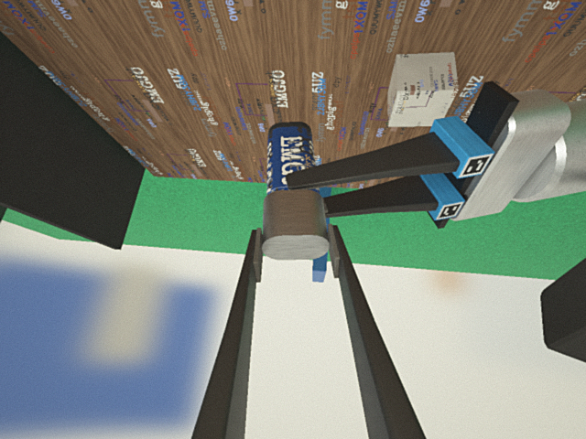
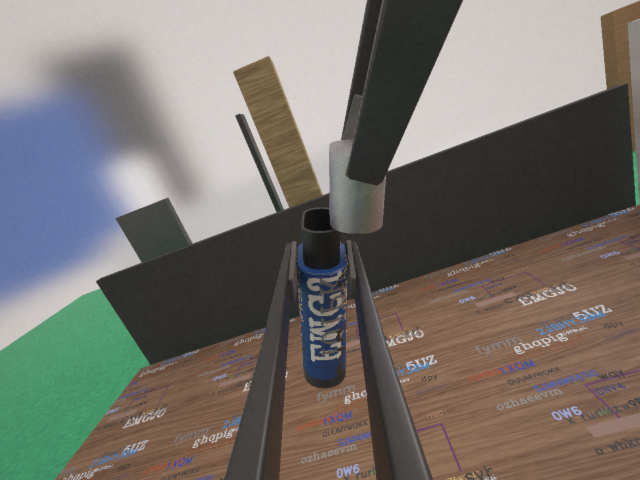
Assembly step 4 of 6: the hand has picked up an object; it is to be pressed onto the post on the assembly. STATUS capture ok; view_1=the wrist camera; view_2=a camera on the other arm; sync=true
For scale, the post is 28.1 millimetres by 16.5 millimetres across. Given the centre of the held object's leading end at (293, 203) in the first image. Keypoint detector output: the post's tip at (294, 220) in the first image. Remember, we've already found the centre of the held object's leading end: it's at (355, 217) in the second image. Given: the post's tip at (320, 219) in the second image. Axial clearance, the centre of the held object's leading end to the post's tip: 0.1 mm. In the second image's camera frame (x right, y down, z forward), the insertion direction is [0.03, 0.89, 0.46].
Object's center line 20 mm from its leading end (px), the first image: (294, 231)
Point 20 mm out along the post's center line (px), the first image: (296, 247)
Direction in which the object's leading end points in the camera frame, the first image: [-0.04, -0.77, 0.63]
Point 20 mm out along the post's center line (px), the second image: (319, 174)
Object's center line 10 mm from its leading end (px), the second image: (355, 196)
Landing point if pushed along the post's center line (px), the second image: (355, 217)
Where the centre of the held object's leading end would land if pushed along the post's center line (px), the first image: (293, 203)
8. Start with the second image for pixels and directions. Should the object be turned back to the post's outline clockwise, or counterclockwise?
counterclockwise
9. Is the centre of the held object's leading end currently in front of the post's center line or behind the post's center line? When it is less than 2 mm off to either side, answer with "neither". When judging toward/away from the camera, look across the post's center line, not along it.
neither
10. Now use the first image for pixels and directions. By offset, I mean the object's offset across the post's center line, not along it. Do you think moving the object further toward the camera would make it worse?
Yes
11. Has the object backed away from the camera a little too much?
No
